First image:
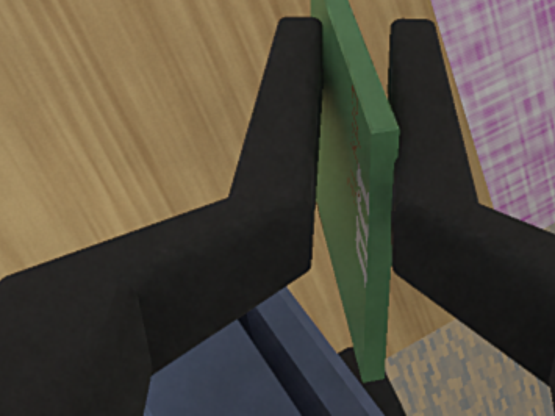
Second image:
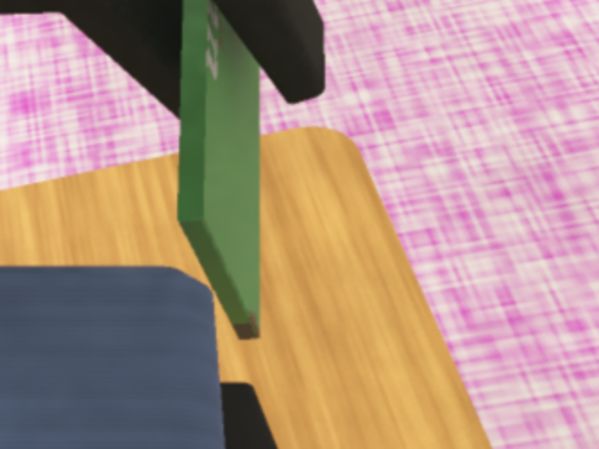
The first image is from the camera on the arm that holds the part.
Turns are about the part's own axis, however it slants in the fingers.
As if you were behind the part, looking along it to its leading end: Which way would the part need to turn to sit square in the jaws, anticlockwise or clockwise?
Clockwise

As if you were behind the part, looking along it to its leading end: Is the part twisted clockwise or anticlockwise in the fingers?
Anticlockwise
